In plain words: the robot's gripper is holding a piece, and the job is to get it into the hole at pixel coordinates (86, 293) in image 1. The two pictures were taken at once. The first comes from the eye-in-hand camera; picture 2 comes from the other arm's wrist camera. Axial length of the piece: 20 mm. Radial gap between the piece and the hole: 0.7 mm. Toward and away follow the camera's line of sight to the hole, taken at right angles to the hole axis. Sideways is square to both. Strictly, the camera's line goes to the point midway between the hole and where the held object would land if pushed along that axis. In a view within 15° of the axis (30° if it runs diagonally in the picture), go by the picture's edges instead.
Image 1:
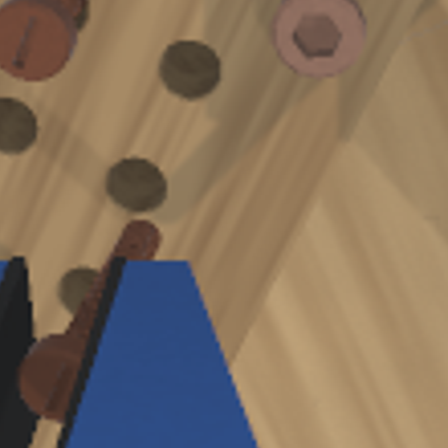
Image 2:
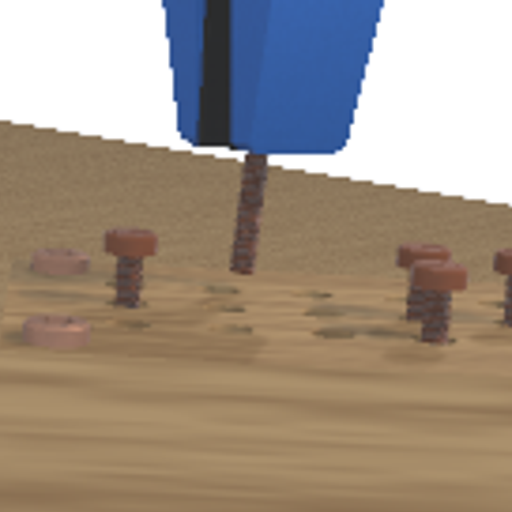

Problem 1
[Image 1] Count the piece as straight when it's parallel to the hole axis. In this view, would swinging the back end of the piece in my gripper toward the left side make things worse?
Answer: Yes
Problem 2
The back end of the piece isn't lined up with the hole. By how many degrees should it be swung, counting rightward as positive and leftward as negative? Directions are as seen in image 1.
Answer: +2°
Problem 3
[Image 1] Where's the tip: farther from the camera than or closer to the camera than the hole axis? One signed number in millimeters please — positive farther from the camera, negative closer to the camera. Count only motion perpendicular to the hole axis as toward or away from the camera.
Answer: -7.7
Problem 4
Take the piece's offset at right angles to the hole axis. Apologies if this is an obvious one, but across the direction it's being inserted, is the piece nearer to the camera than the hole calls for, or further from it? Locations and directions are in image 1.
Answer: nearer
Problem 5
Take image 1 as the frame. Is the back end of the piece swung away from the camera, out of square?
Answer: Yes
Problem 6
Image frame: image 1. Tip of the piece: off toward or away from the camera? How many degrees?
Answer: Toward, 4°
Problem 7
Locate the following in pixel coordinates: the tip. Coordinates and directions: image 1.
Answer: (143, 235)
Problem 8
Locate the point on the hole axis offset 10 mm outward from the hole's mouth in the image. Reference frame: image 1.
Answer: (52, 360)
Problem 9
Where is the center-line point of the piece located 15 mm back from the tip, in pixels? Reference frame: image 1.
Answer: (83, 344)
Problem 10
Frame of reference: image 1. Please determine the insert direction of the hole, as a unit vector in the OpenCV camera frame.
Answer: [0.08, -0.42, 0.90]
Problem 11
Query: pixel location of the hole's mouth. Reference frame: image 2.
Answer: (311, 294)
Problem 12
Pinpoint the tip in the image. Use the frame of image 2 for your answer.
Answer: (241, 271)
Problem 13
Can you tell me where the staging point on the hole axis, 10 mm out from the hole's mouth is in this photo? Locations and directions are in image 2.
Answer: (317, 204)
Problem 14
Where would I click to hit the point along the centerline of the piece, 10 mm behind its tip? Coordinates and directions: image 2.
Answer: (253, 183)
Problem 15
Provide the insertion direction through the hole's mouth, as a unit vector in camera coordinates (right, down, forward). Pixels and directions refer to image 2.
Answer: [-0.05, 0.98, 0.17]
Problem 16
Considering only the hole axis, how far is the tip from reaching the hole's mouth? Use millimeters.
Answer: 1.7 mm
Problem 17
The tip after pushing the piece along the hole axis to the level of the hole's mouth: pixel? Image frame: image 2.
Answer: (240, 287)
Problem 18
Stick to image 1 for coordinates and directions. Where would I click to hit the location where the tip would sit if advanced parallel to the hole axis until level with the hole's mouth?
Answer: (147, 225)
